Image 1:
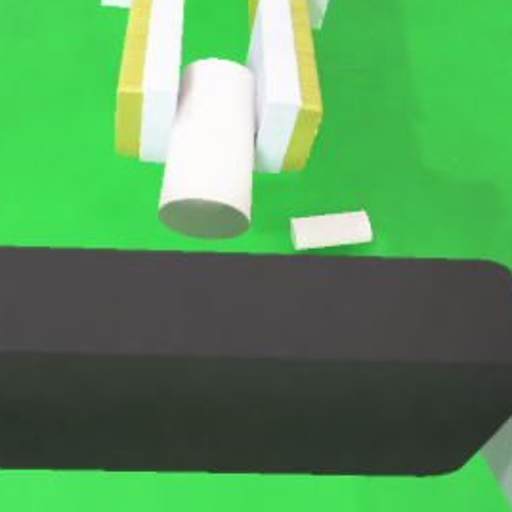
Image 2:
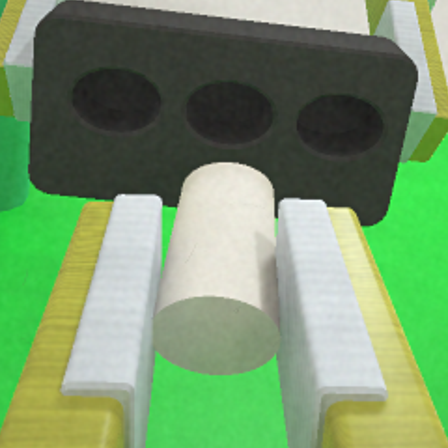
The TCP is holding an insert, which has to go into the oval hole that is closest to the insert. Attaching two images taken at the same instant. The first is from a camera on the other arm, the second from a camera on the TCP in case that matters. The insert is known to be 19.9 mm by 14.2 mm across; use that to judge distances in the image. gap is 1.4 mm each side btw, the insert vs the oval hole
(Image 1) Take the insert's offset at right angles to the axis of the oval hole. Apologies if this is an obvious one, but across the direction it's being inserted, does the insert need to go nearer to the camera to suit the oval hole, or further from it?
nearer
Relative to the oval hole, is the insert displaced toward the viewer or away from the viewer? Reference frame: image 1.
Away from the viewer
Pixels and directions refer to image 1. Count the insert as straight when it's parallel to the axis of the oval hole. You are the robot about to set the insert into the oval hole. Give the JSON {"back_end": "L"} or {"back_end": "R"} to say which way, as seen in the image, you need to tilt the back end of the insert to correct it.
{"back_end": "L"}
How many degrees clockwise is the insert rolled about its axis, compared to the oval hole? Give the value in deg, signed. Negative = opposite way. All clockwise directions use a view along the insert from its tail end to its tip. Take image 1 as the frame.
-5
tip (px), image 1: [203, 219]
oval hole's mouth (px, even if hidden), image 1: [201, 315]
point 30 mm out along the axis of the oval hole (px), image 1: [204, 185]
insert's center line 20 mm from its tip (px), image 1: [211, 151]
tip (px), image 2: [228, 192]
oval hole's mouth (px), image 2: [229, 115]
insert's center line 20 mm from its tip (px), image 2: [223, 243]
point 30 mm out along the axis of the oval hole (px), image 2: [233, 169]
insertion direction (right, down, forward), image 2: [-0.02, -0.29, 0.96]
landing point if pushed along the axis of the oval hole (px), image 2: [225, 140]
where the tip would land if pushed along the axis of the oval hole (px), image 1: [201, 334]
